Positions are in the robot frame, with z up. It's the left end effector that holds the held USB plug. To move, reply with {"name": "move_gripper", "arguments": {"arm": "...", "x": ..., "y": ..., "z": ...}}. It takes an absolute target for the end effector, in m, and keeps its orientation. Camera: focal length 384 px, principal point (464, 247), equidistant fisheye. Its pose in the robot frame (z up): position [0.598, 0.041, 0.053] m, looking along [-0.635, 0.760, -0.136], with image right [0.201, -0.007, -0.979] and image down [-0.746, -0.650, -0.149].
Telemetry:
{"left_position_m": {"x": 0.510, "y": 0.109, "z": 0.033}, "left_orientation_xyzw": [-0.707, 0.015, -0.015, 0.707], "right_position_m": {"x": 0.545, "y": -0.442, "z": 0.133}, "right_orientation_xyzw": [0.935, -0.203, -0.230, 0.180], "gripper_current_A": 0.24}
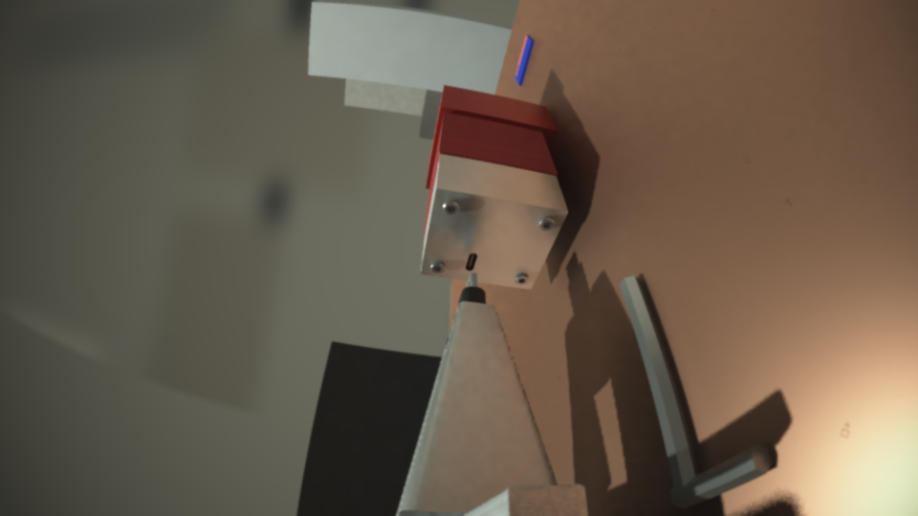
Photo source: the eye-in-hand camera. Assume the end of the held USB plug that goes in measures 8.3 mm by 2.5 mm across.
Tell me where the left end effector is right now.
{"x": 0.510, "y": 0.109, "z": 0.033}
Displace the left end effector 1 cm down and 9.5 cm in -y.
{"name": "move_gripper", "arguments": {"arm": "left", "x": 0.510, "y": 0.014, "z": 0.023}}
